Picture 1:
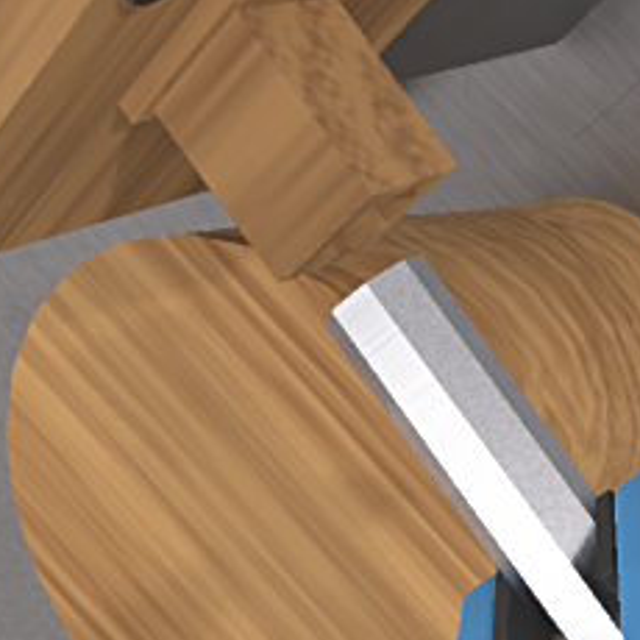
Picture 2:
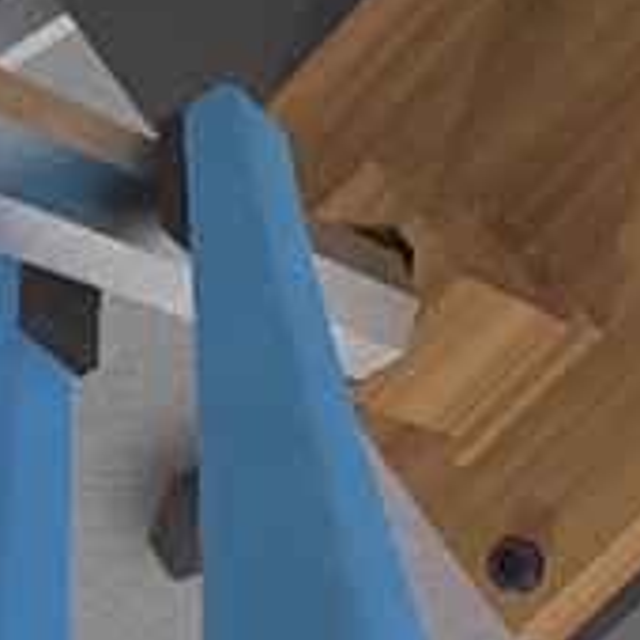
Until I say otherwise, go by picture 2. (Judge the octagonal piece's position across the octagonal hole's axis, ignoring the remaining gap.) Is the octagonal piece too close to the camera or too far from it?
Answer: Too close

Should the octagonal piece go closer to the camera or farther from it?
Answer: Farther

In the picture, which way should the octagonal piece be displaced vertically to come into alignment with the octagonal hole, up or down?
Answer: Up

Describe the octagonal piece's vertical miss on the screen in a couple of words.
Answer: Too far down
